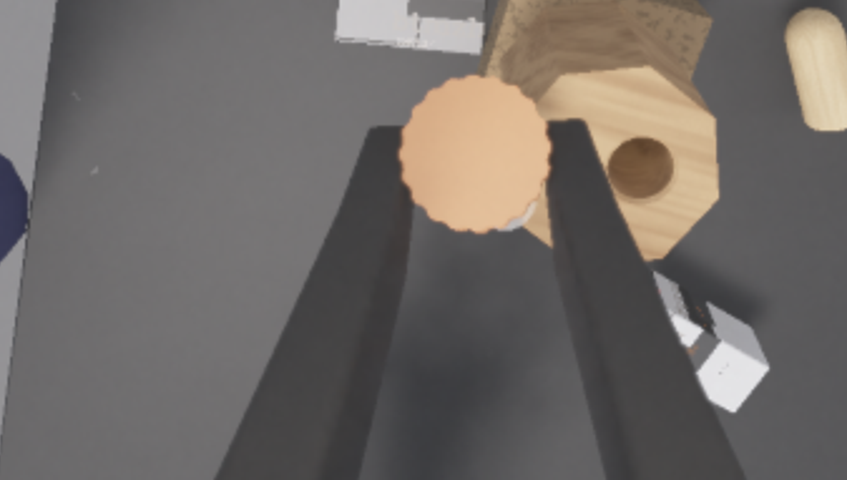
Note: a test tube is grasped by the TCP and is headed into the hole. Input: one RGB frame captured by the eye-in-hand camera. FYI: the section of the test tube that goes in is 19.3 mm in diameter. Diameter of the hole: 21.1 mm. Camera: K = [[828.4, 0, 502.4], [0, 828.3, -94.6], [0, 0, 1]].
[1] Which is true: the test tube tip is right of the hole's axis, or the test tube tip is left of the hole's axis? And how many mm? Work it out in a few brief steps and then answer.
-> Tip at x=504, y=195, hole at x=641, y=170
Gap along the axis ≈ 12.2 mm
Pushed straight in, it lands at x=503, y=174
Its miss has a component of 135.8 px left
Scale that way ≈ 3.2 px/mm
Offset = 135.8 / 3.2 = 42.4 mm
Answer: Left, 42.4 mm
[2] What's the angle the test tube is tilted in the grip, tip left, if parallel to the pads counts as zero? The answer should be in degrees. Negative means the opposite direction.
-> -2
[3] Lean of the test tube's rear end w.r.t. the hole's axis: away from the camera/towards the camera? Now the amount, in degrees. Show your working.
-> Tip at x=504, y=195
50 mm back along its center line: x=496, y=183
If it were straight, that would be at x=510, y=307
The difference has a component of 103.7 px towards the camera
At about 3.78 px/mm, that's 103.7 / 3.78 = 27.4 mm
Its rear end leans asin(27.4 / 50) = 33° that way, so its tip points away from the camera
Answer: Towards, 33°
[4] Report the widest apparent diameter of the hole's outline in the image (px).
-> 67 px
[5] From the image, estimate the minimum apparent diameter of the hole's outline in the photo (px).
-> 61 px
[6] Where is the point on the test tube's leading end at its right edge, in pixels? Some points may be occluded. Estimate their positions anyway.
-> x=533, y=189
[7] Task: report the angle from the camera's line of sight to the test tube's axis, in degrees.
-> 4°
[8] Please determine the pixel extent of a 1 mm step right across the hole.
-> 3.2
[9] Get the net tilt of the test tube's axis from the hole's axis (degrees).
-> 33°
